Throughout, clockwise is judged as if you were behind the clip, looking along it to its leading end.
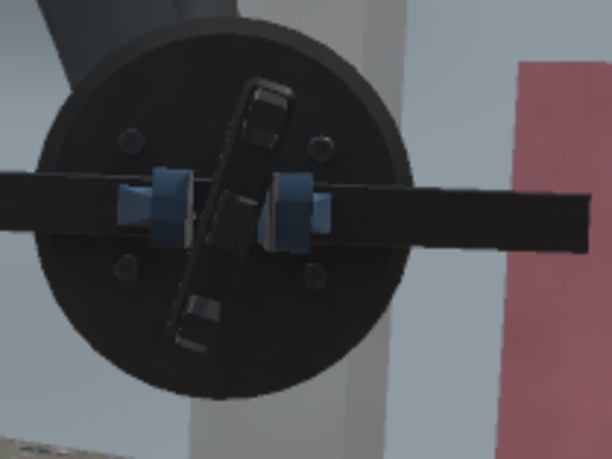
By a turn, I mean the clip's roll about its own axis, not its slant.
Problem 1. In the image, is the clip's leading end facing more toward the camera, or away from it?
toward

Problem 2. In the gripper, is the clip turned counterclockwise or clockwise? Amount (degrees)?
15° counterclockwise

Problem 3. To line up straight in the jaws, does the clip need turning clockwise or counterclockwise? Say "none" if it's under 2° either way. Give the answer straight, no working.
clockwise
